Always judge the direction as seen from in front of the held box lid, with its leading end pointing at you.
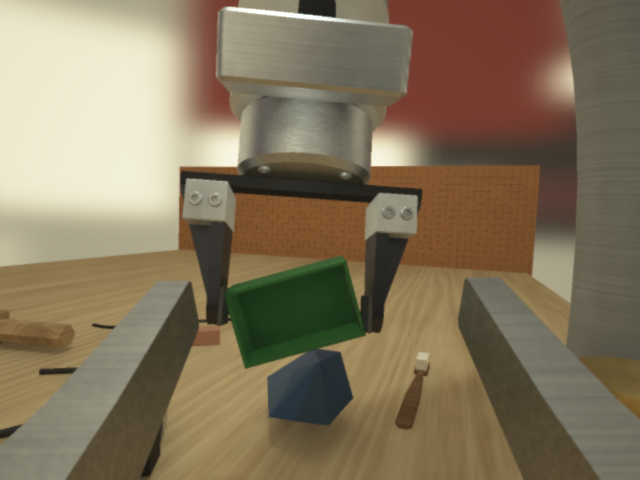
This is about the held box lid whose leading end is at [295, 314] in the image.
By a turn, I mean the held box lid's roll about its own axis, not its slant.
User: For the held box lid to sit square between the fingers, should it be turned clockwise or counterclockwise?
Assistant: Clockwise
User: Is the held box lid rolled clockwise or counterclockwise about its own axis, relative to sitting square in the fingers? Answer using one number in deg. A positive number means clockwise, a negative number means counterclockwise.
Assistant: -19
